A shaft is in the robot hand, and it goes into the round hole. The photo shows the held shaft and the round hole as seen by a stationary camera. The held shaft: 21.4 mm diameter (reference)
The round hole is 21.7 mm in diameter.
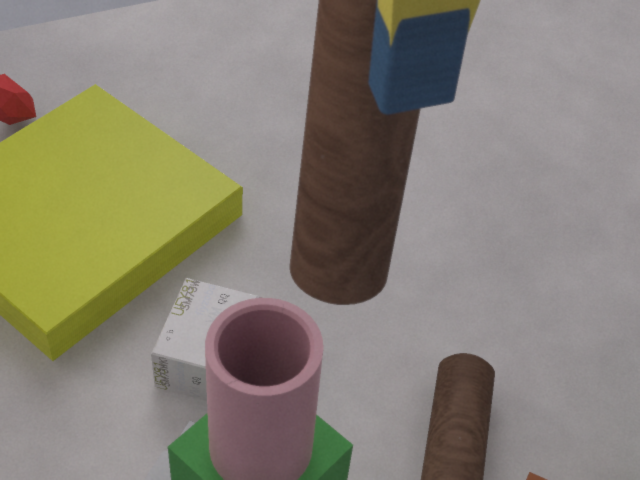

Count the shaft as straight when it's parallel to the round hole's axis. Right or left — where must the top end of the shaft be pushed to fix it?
It must be pushed to the left.

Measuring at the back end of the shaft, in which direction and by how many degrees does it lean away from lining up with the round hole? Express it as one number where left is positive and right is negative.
-2°

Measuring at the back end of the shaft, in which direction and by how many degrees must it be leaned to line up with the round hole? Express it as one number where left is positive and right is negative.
+2°

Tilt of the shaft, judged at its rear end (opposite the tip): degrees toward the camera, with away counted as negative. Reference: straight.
-9°

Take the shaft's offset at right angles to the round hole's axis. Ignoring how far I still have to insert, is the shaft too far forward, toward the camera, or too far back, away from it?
It's too far back.

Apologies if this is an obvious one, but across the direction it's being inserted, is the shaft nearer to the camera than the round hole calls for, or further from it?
further

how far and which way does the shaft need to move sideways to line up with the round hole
15.3 mm left
